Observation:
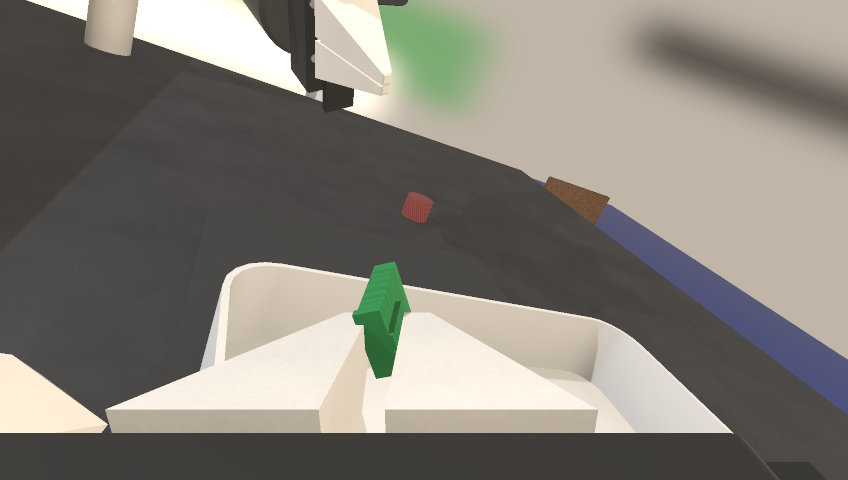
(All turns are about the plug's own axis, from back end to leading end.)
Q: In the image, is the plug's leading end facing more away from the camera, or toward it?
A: Away
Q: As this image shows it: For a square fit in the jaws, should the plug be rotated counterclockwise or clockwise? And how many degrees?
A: 15° clockwise
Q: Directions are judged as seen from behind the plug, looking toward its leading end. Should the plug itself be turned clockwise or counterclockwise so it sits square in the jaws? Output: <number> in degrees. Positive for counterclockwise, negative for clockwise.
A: -15
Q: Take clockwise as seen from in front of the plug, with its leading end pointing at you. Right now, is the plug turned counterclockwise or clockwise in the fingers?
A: Clockwise
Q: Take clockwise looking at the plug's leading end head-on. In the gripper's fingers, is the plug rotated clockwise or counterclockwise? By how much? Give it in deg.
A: 15° clockwise
